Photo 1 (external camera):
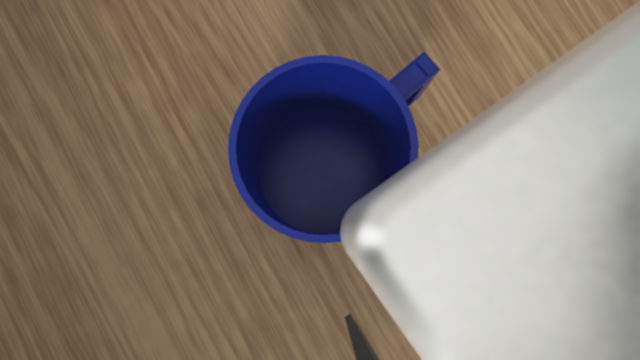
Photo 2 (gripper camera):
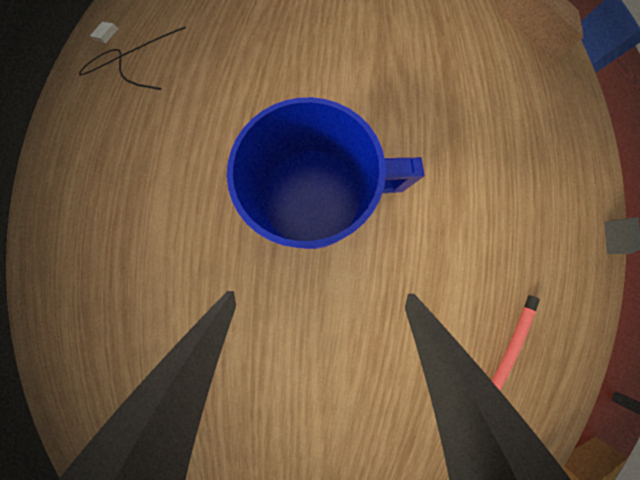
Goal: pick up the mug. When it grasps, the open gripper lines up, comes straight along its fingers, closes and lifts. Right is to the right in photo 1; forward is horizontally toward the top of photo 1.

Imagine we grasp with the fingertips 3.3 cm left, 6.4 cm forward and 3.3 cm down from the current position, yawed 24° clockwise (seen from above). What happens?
It's held firmly, and lifts cleanly.
